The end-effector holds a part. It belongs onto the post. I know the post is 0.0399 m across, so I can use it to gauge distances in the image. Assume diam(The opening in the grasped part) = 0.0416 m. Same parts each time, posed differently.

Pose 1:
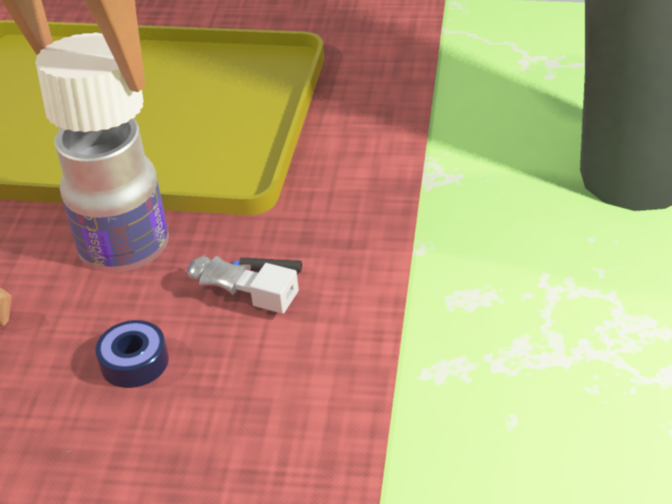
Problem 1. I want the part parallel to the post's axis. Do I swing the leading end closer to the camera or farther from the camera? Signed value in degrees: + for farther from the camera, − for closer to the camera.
5.4
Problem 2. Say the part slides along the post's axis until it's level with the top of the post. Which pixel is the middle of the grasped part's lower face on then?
(100, 130)
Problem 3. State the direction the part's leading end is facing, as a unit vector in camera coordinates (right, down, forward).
[0.03, 0.81, 0.59]
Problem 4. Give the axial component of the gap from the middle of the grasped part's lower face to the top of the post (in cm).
1.3

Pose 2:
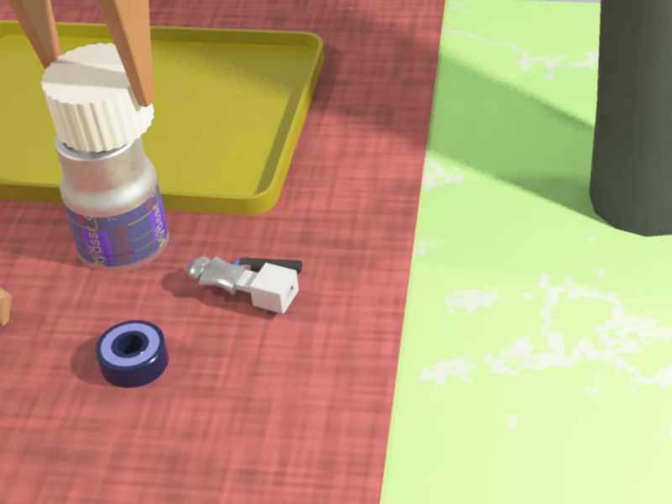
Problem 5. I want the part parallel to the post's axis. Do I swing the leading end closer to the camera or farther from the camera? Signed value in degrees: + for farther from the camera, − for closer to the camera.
-2.0
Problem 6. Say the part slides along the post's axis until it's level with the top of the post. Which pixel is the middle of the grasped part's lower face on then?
(110, 141)
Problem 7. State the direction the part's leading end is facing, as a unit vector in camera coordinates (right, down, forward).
[0.10, 0.71, 0.70]
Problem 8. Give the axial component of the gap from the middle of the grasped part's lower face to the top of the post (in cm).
1.2

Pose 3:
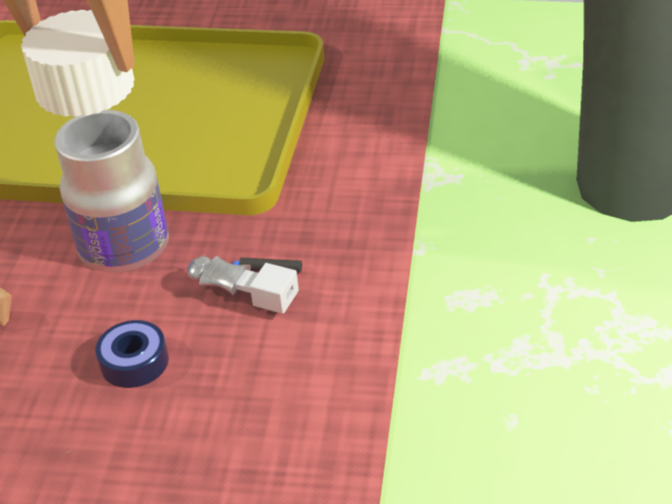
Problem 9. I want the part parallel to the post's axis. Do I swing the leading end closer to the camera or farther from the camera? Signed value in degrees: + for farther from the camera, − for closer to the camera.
0.0
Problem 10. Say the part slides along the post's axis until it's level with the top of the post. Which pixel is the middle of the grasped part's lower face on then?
(96, 133)
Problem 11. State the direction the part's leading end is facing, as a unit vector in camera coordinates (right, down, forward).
[0.07, 0.74, 0.67]
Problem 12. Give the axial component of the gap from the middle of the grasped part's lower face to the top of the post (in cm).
2.6

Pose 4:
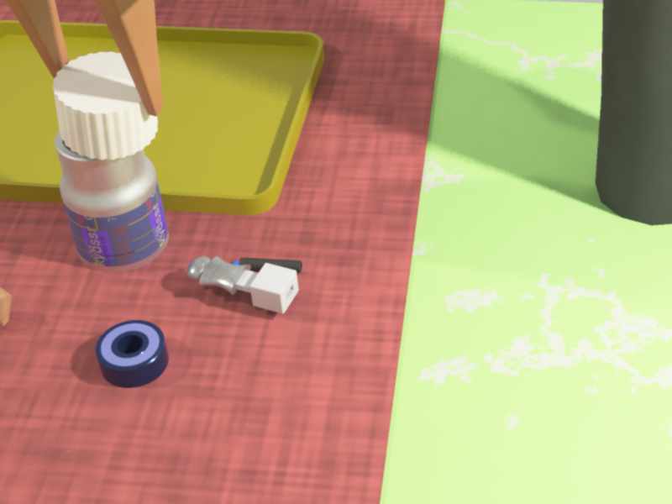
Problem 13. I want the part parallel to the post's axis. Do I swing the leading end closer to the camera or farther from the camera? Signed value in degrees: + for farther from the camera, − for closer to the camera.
-5.2
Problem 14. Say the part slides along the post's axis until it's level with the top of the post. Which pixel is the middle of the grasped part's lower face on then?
(111, 135)
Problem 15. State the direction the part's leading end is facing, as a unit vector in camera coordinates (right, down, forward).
[-0.04, 0.70, 0.72]
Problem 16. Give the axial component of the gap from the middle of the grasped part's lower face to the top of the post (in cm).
0.5

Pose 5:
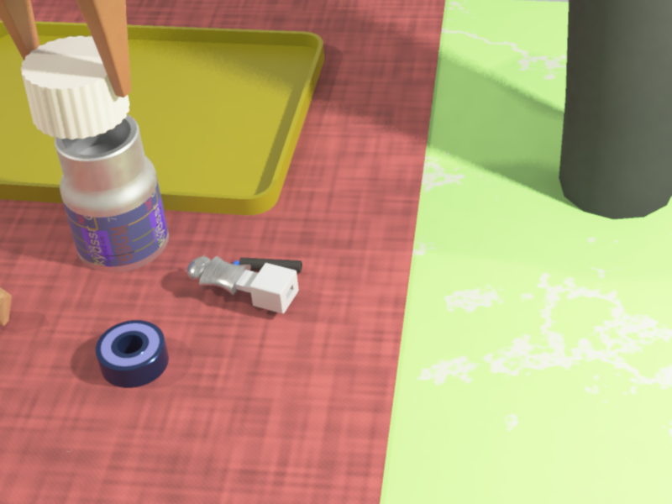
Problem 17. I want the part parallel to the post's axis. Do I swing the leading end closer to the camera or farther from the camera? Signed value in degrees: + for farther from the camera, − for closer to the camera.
1.0
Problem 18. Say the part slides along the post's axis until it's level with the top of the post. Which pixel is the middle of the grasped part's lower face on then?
(85, 129)
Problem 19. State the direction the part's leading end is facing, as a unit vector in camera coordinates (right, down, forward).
[0.04, 0.76, 0.65]
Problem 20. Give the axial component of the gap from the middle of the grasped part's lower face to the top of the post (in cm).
1.1

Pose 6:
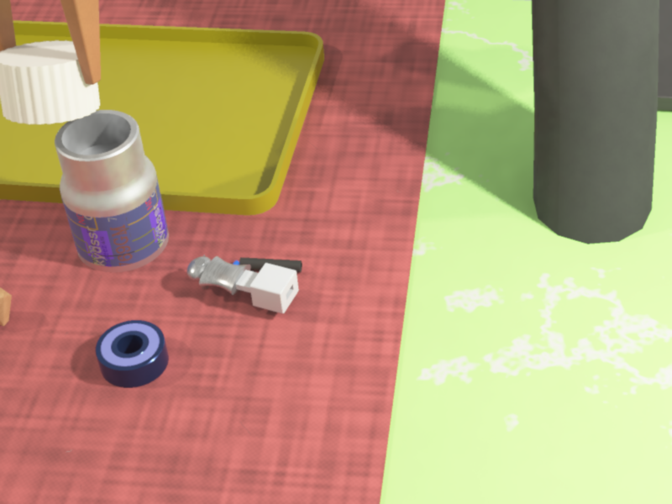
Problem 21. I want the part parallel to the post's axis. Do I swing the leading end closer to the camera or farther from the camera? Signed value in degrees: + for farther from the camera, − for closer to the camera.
16.5
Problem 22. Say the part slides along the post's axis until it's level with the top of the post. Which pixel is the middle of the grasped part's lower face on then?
(55, 124)
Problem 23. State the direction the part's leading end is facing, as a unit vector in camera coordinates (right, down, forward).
[0.03, 0.91, 0.41]
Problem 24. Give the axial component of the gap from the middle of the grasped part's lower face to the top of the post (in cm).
0.9

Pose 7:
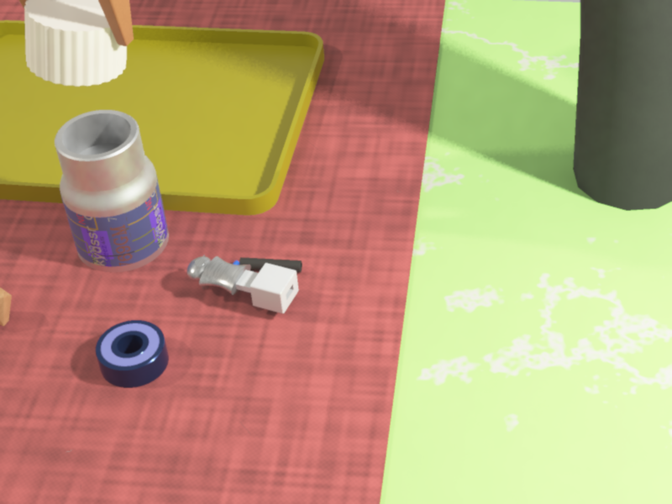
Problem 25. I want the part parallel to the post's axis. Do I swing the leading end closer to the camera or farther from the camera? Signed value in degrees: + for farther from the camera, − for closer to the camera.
2.5
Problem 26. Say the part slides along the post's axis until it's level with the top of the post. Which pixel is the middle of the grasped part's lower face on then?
(90, 120)
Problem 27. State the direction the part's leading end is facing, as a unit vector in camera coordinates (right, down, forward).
[-0.12, 0.80, 0.59]
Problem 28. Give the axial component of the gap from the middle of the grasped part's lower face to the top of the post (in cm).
3.3

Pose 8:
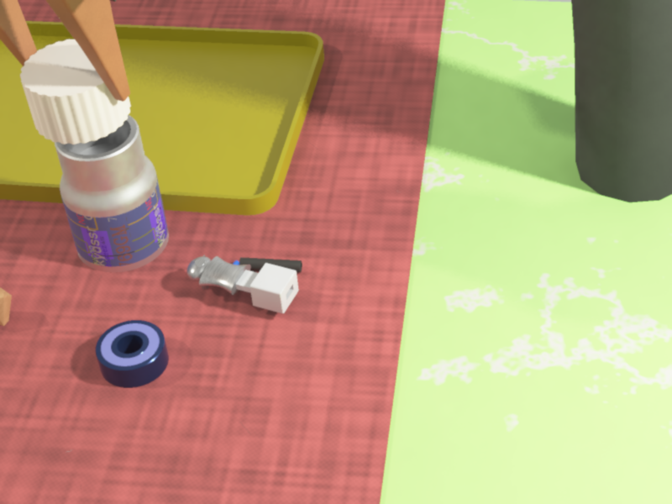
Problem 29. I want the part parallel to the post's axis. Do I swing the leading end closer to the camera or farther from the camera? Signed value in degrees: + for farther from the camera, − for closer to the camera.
-1.5
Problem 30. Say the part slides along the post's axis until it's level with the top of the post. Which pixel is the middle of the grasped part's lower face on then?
(86, 129)
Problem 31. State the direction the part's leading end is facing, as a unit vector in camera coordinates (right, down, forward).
[0.08, 0.72, 0.69]
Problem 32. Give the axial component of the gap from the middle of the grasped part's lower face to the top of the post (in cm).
0.9
